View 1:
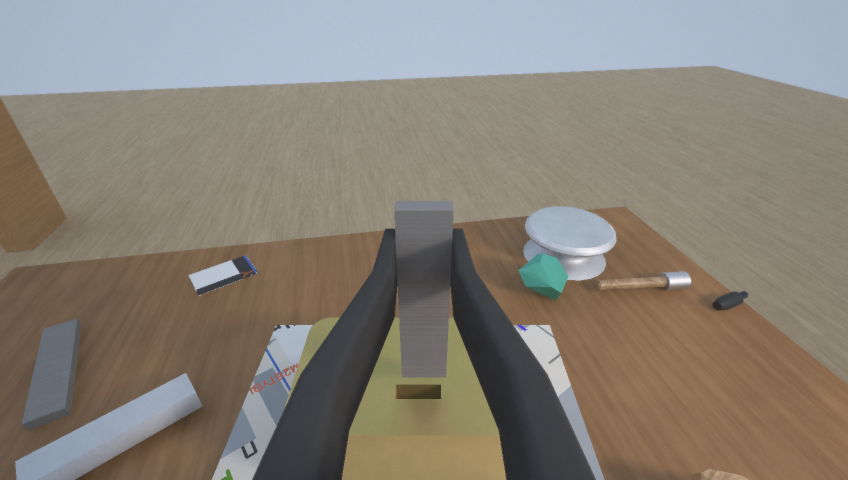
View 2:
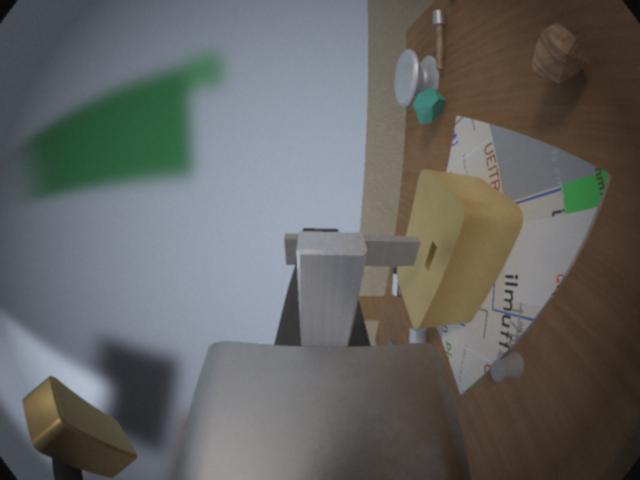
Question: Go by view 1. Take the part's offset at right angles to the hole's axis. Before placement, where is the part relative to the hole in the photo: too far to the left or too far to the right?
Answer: It's too far to the right.

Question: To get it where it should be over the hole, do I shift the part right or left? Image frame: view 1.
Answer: left

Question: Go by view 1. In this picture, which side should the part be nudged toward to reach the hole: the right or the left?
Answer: It should be nudged toward the left.

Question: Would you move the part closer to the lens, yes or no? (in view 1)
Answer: Yes

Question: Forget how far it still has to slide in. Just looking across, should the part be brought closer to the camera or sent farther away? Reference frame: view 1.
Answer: closer
